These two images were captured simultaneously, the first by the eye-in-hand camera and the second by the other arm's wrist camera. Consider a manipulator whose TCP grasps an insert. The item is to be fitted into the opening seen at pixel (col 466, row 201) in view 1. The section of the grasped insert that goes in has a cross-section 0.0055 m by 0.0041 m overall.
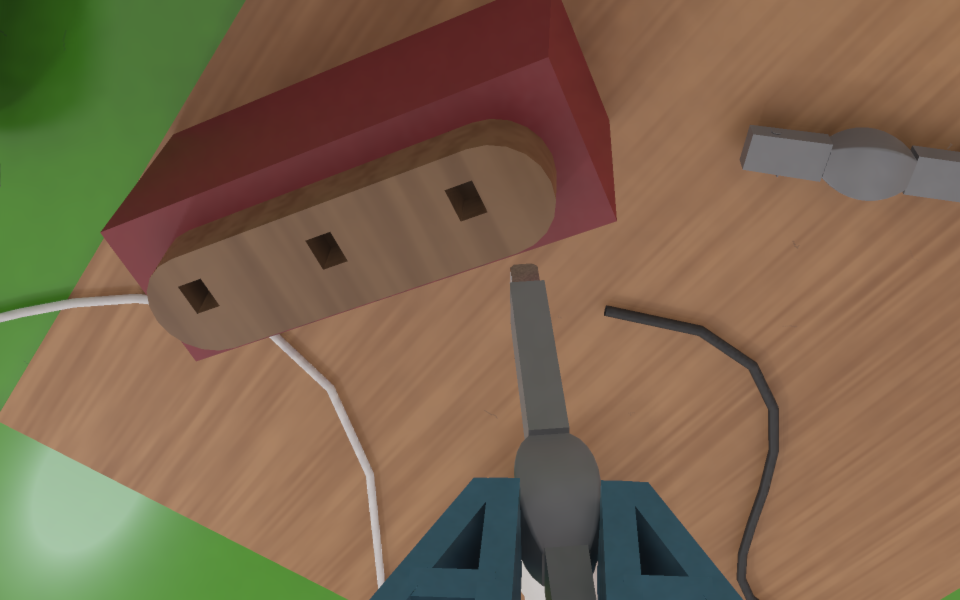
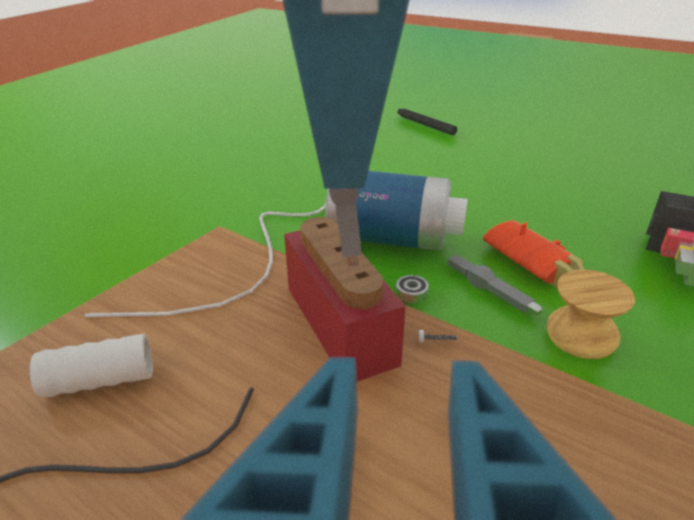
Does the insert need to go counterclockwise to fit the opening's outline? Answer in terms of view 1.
Yes

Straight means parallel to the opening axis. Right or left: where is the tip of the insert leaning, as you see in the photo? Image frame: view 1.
left

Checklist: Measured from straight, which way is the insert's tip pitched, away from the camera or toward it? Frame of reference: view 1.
The tip is pitched 5° toward the camera.

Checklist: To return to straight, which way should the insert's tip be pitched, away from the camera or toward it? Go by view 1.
The tip should be pitched 5° away from the camera.

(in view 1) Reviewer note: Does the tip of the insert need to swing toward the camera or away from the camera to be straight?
The tip needs to swing 5° away from the camera.

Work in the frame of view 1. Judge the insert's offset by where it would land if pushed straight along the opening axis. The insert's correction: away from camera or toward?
Toward the camera.

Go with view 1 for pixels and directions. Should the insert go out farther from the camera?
No

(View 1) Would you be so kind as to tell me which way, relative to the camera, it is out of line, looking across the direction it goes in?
Away from the camera

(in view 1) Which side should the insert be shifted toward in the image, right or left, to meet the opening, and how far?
Left, 10.1 mm

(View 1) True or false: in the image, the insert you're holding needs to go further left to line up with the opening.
True

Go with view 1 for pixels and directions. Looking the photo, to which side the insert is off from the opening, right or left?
Right
